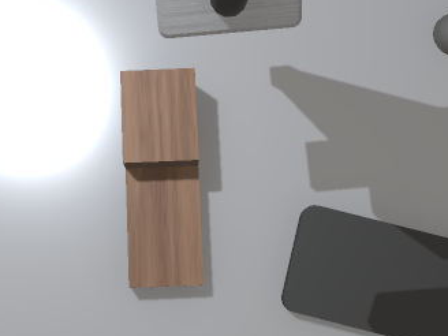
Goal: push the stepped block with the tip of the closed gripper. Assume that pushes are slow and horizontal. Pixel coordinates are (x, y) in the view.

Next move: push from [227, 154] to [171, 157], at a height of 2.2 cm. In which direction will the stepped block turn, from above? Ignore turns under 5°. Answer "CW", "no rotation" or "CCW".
no rotation

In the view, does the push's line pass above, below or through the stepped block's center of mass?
Through it

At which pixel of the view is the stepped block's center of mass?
[161, 158]

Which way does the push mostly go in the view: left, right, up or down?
left
